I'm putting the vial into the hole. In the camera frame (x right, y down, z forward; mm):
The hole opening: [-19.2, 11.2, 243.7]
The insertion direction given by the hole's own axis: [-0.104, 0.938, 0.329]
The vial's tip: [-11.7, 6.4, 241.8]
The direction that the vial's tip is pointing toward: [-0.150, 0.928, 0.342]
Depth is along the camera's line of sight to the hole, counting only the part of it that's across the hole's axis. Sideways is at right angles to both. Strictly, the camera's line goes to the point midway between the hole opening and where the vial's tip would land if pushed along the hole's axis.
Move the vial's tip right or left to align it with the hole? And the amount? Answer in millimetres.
Left, 6.9 mm

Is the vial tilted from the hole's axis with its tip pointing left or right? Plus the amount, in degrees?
Left, 3°

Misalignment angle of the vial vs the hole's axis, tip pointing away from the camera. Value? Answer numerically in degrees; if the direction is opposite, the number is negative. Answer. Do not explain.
1

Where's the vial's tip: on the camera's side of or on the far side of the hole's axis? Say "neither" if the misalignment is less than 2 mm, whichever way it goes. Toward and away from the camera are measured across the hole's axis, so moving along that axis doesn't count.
neither
